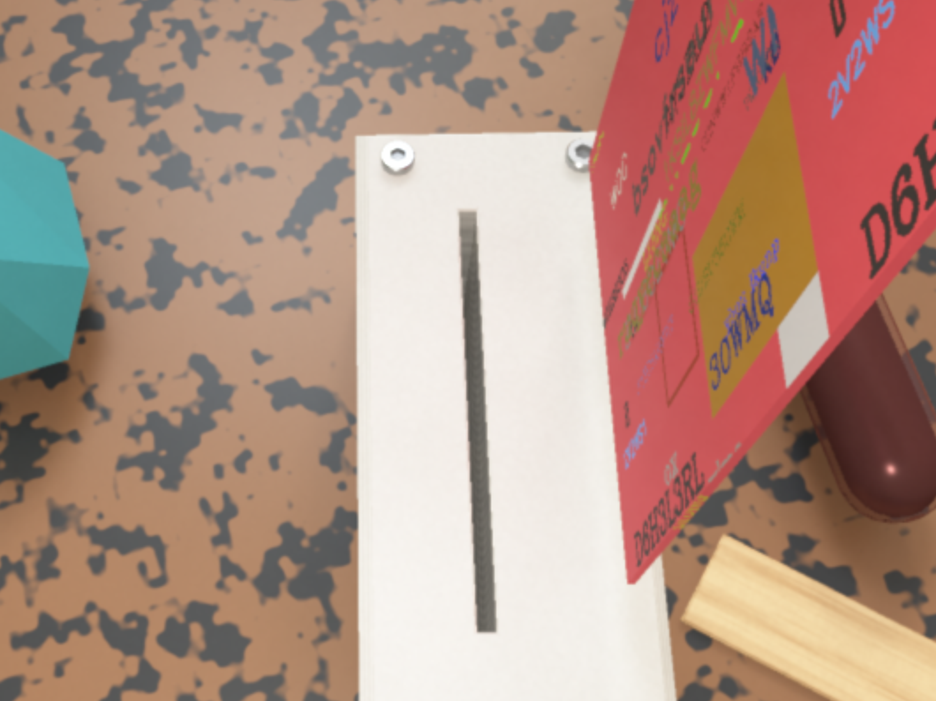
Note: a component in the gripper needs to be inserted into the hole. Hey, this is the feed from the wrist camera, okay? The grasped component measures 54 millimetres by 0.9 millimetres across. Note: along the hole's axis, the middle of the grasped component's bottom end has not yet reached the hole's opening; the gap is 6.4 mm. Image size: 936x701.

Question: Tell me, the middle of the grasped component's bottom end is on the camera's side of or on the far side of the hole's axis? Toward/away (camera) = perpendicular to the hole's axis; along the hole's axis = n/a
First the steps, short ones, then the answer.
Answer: Lower end at (609, 358), hole at (476, 406)
Gap along the axis ≈ 6.4 mm
Pushed straight in, it lands at (599, 383)
Its miss has a component of 57.0 px away from the camera
Scale that way ≈ 7.5 px/mm
Offset = 57.0 / 7.5 = 7.6 mm
=> Far side
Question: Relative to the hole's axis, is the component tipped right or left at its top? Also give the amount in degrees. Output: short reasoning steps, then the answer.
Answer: Lower end at (609, 358)
50 mm back along its center line: (754, 24)
If it were straight, that would be at (754, 24)
The difference has a component of 0.0 px left
At about 14.48 px/mm, that's 0.0 / 14.48 = 0.0 mm
Its top leans asin(0.0 / 50) = 0° that way
=> 0°
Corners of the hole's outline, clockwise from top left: (458, 210), (476, 210), (497, 631), (476, 631)
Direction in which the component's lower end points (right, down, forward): [0.01, 0.32, 0.95]
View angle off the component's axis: 30°
